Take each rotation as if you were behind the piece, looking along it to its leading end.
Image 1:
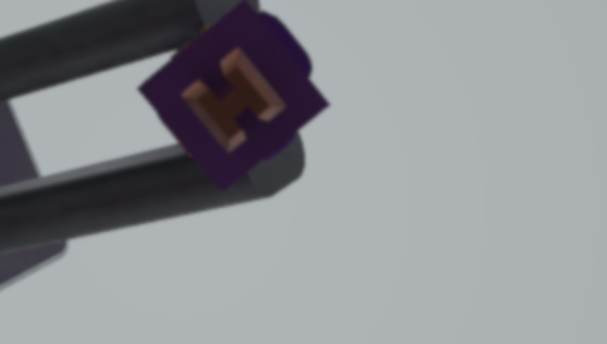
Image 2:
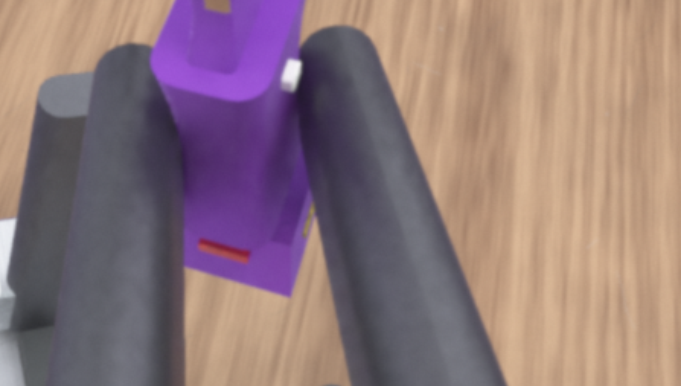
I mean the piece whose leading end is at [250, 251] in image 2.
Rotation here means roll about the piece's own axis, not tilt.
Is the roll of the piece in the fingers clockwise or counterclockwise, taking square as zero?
clockwise

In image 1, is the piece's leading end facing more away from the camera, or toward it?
toward
